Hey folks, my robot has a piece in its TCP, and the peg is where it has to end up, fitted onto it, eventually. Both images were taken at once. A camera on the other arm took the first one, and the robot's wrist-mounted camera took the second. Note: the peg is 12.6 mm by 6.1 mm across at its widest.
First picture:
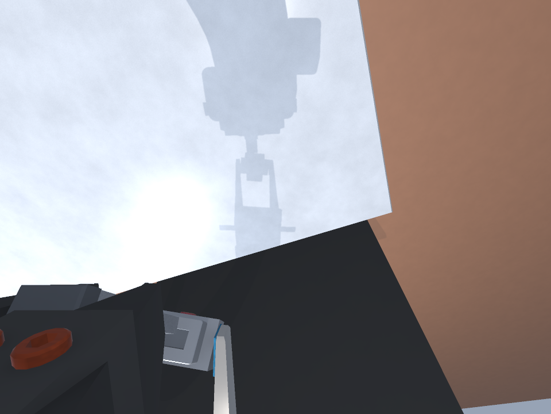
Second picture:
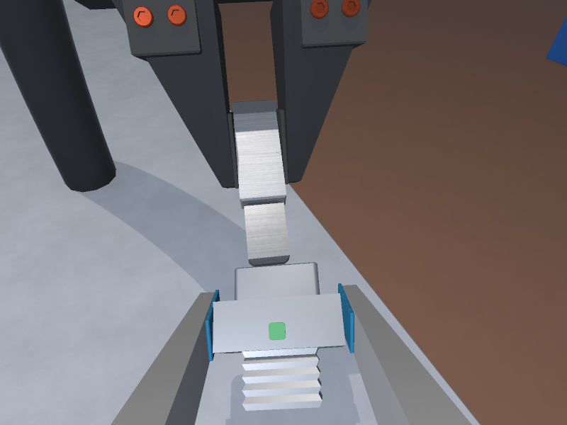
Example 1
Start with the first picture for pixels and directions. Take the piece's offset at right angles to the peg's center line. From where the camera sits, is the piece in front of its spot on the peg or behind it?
in front
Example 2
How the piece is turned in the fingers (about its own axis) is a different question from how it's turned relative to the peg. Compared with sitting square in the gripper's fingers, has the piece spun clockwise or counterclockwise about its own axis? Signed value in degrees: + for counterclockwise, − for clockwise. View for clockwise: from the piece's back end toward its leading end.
6.1
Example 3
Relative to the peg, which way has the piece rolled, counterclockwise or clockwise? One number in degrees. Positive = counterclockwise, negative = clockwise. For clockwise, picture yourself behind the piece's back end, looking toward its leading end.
8.1
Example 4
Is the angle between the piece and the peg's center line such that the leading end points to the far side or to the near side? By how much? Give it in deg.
near side, 3.4 degrees
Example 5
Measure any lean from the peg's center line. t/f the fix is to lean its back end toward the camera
true
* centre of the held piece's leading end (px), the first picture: (170, 337)
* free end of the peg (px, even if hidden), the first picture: (164, 325)
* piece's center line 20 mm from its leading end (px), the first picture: (185, 338)
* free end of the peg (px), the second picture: (269, 264)
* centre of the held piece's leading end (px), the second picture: (278, 271)
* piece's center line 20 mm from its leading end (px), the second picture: (281, 342)
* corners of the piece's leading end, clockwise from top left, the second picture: (233, 267), (317, 261), (318, 274), (245, 279)
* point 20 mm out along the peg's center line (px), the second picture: (276, 332)
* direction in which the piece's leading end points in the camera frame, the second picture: [-0.05, -0.93, 0.36]
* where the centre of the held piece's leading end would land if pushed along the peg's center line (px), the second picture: (277, 260)
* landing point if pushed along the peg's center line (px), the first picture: (167, 336)
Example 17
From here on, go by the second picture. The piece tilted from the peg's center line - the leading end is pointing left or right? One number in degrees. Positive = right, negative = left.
3.4
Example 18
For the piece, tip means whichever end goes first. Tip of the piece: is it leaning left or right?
Right.
